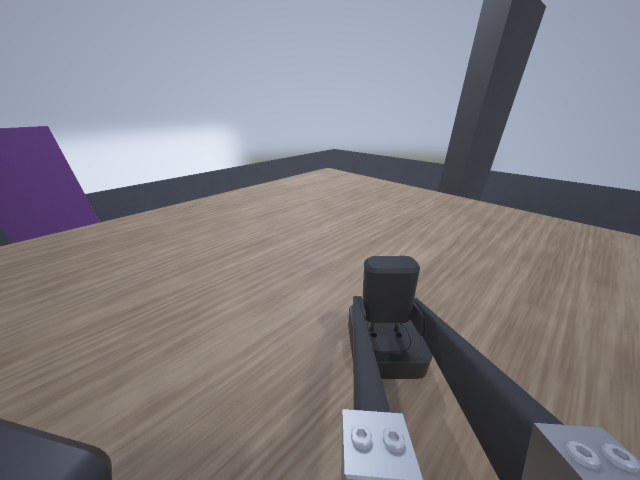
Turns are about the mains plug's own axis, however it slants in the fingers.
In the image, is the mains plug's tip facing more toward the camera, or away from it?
away
